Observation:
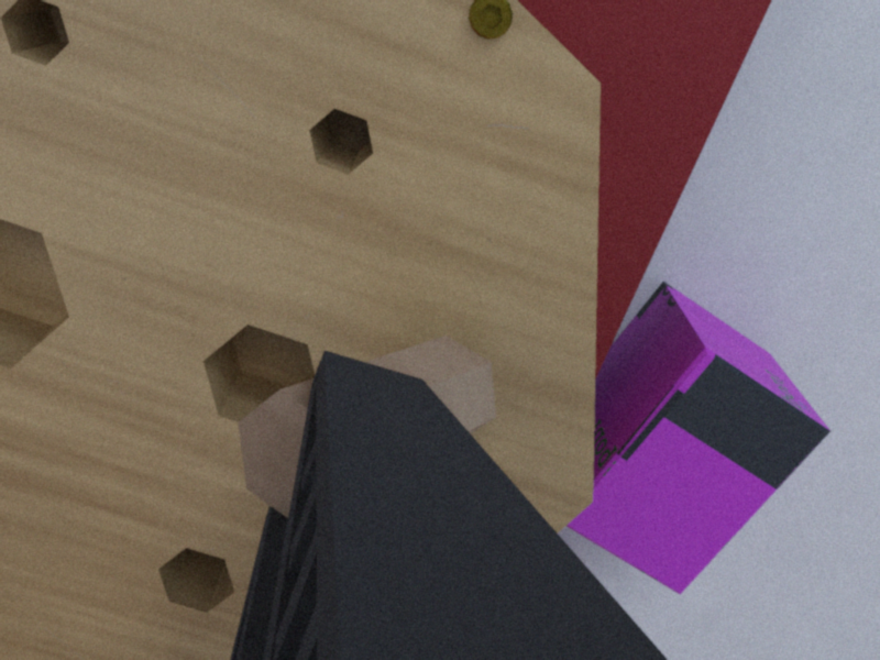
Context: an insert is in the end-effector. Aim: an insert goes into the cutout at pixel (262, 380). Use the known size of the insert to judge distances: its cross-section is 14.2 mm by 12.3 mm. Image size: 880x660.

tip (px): (451, 389)
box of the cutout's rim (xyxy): [205, 326, 319, 432]
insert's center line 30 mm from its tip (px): (309, 449)
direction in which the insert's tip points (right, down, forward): [0.50, -0.16, 0.85]
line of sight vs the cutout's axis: 26°
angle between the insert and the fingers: 37°
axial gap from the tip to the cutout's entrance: 3.9 mm
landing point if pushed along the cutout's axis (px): (451, 377)
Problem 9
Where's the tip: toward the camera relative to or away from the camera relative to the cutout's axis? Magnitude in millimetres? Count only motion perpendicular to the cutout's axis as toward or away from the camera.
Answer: toward, 6.1 mm
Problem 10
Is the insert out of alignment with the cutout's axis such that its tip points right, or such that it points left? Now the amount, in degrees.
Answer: right, 31°
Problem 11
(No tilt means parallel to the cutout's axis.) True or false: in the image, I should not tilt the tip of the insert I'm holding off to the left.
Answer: False
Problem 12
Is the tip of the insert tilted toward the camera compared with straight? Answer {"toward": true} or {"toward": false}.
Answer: {"toward": false}
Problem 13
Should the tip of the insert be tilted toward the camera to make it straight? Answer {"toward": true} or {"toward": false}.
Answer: {"toward": true}
